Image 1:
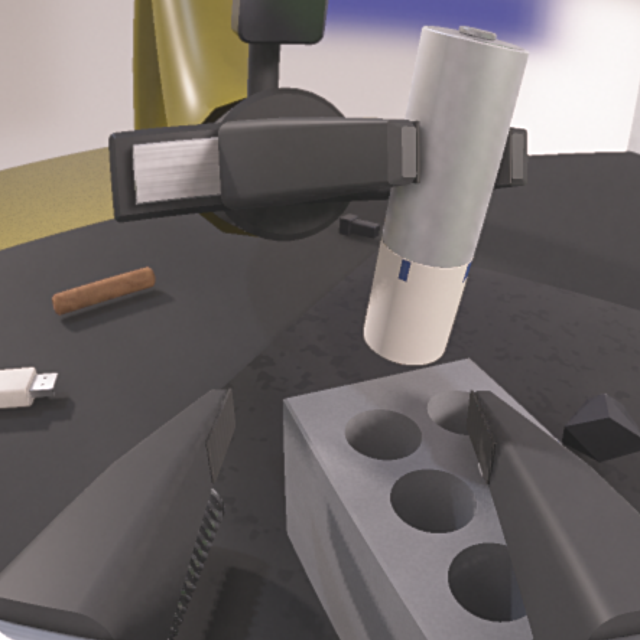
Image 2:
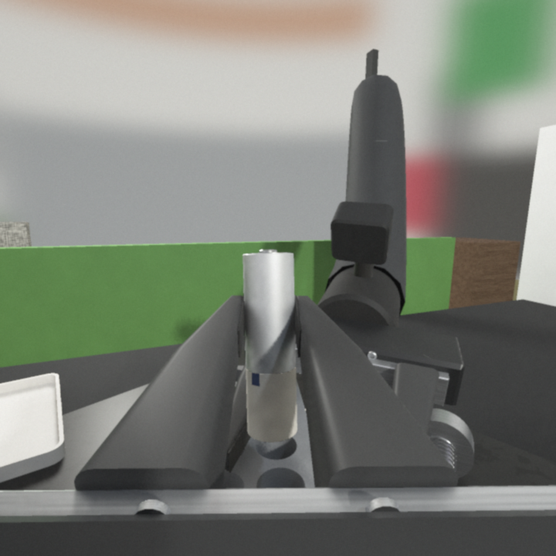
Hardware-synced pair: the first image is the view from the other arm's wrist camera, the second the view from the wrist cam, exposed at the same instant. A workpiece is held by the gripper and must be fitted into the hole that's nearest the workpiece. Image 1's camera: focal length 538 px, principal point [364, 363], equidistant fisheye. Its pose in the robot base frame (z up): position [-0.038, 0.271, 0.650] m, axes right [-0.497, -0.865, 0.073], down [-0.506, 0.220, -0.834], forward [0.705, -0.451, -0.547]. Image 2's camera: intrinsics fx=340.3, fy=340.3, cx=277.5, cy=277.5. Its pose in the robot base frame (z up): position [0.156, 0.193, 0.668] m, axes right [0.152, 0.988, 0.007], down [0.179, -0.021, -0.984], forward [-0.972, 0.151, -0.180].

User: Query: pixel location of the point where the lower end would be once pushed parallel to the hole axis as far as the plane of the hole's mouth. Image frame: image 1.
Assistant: [392, 425]
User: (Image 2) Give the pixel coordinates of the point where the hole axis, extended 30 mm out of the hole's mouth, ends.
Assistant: [281, 414]
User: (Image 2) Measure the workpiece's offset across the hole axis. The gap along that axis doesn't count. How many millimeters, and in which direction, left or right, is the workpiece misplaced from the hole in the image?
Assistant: 3 mm, left
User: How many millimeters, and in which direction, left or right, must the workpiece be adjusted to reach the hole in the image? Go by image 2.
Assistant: 3 mm, right
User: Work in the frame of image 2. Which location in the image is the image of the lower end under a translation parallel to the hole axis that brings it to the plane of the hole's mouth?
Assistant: [272, 489]
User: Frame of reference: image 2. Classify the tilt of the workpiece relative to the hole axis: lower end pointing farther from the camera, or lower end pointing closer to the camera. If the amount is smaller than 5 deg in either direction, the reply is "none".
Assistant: closer
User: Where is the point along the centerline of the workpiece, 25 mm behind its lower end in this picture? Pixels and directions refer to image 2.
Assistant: [270, 363]
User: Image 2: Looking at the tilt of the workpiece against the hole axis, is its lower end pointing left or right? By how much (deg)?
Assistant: 2 deg right
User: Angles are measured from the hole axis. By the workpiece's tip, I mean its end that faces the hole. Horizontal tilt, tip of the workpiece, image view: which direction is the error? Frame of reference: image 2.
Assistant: Right
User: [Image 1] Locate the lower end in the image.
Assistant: [404, 339]
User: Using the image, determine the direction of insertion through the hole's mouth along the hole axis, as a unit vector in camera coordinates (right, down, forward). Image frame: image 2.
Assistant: [-0.01, 0.98, 0.18]
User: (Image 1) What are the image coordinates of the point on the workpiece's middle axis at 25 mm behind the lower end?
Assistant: [429, 239]
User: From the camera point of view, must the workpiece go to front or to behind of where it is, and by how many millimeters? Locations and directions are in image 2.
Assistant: To behind, 2 mm
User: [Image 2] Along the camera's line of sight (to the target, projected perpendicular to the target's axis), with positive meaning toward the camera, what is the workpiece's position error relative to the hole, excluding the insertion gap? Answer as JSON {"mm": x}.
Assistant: {"mm": 2}
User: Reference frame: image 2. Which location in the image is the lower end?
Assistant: [272, 430]
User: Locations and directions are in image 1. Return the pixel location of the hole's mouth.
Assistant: [383, 433]
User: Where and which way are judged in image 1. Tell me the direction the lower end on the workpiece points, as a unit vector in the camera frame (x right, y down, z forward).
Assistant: [-0.15, 0.75, 0.64]
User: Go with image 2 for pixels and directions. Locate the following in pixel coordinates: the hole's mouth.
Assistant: [280, 485]
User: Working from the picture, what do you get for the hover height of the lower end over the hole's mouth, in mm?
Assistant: 25
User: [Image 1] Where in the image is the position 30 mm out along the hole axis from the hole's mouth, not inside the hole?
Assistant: [396, 325]
